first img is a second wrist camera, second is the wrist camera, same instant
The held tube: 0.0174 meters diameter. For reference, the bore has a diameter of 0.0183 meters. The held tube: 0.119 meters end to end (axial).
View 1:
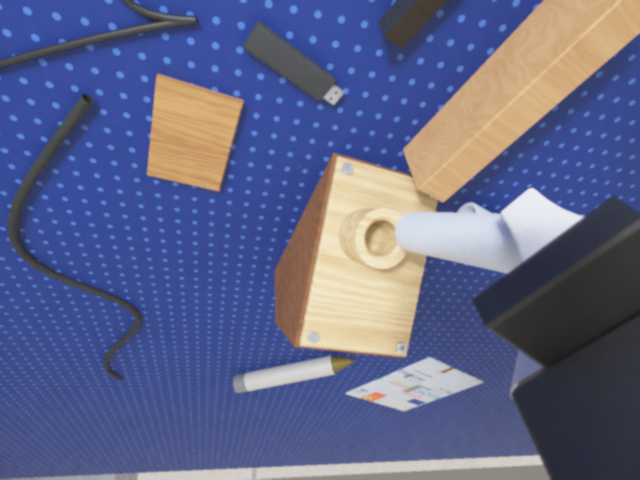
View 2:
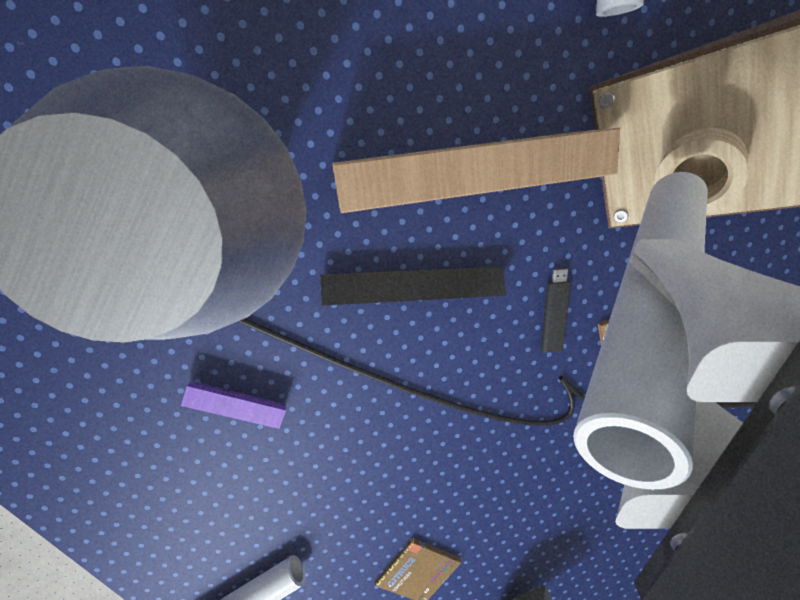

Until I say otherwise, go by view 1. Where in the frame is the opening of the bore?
[383, 238]

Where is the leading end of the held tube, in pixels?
[413, 231]

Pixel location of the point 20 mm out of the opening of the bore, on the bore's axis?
[405, 241]

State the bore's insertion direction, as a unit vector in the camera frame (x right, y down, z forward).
[-0.32, -0.07, 0.94]

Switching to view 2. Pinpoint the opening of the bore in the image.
[698, 179]

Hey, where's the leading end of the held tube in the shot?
[677, 196]

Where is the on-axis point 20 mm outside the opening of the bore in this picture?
[694, 195]

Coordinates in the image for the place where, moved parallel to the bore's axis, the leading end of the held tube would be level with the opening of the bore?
[683, 178]

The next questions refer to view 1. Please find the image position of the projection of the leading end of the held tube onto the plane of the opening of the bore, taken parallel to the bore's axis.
[388, 229]

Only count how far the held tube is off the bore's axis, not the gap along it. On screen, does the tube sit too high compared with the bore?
Yes

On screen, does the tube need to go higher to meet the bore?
No

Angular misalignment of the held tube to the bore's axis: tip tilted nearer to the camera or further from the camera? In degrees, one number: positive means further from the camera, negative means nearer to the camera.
3

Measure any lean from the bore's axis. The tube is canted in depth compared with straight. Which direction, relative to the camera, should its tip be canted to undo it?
Toward the camera

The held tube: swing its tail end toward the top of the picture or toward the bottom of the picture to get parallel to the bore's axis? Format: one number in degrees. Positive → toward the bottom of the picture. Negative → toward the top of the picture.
-1

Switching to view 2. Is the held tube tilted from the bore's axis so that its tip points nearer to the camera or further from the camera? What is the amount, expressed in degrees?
nearer, 3°
